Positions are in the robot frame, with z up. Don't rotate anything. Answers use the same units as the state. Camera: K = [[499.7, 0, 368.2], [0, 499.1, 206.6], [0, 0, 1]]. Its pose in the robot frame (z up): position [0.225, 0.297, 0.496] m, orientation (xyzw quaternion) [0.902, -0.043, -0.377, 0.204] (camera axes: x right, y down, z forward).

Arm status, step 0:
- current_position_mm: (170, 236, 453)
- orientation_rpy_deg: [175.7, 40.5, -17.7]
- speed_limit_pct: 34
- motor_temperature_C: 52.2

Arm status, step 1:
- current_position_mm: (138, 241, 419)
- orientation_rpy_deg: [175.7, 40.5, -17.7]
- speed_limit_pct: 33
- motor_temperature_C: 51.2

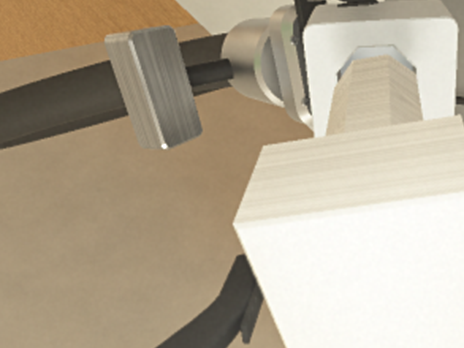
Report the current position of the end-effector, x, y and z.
(138, 241, 419)
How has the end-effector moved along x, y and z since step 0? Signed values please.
(-32, 5, -34)
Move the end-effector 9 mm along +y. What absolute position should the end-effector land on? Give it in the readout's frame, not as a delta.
(138, 250, 419)
